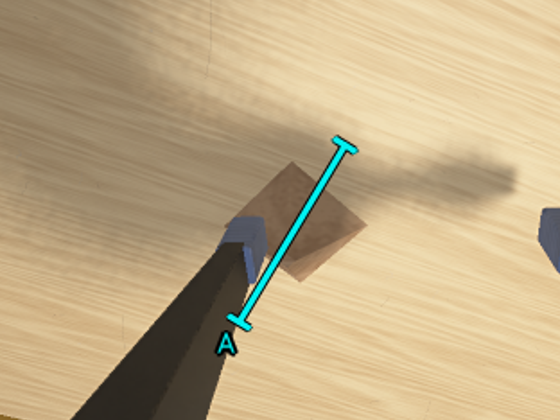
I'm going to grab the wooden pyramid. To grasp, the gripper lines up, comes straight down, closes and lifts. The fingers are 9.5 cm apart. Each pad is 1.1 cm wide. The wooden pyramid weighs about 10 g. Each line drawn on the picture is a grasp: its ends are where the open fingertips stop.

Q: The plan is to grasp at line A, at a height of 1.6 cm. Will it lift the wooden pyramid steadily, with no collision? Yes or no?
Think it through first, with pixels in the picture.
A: Open fingertips: [239, 322] and [345, 145]
Way in: clear.
The fingers overlap it by 0.8 cm from their tips.
They meet a corner or a slope.
That's too steep for friction to hold.
Answer: No
